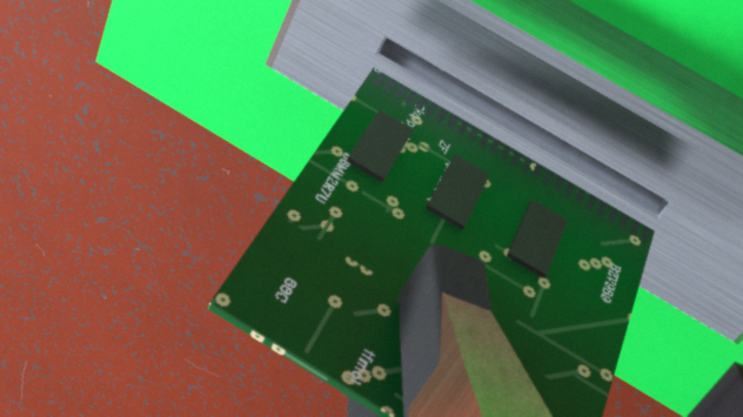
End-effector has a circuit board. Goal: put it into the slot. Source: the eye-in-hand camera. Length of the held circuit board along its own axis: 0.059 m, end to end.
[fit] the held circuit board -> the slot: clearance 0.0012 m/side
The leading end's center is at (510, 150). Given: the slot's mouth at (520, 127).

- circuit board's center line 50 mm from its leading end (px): (408, 365)
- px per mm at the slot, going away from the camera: 4.5
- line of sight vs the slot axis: 39°
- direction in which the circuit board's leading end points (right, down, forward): [0.41, -0.53, 0.74]
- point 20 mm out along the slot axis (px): (485, 197)
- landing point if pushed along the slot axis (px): (524, 120)

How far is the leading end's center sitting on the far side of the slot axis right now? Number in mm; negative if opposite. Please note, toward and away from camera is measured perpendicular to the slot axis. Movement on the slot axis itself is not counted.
-1.7

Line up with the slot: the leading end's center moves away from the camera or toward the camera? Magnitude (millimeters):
away, 1.7 mm

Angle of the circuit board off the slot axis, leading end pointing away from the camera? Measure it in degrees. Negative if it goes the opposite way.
1
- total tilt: 1°
